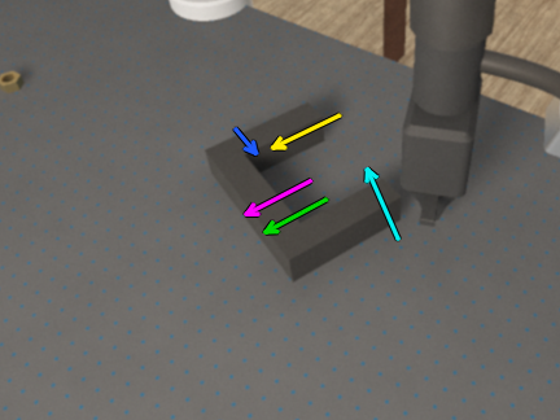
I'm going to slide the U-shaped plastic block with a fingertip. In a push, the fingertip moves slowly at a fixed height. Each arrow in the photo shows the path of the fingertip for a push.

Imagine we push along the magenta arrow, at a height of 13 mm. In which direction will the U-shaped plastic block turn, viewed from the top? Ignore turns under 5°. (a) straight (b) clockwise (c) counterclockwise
a
